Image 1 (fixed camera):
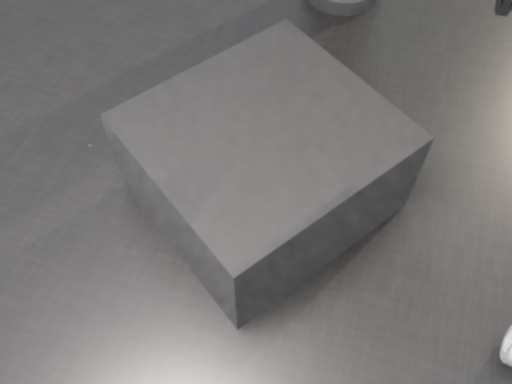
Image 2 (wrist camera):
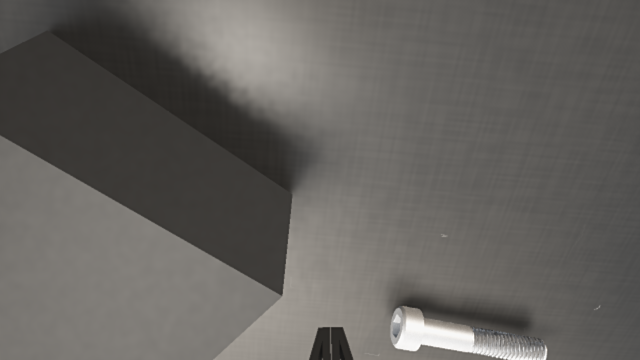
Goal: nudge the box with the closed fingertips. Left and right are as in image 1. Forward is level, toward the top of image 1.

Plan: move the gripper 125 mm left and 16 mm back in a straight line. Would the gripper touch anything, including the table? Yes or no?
No
